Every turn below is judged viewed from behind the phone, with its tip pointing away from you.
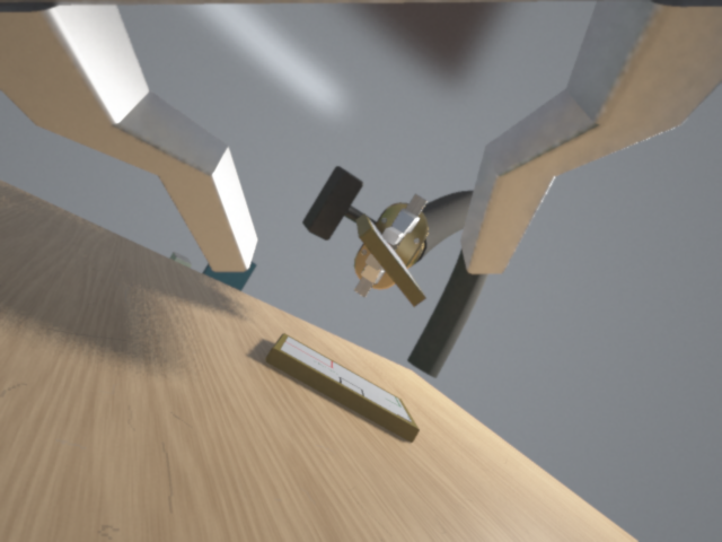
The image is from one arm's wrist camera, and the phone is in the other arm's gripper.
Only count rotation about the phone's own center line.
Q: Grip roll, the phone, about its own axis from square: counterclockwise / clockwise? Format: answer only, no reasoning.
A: counterclockwise

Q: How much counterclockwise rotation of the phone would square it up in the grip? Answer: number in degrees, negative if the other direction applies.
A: -20
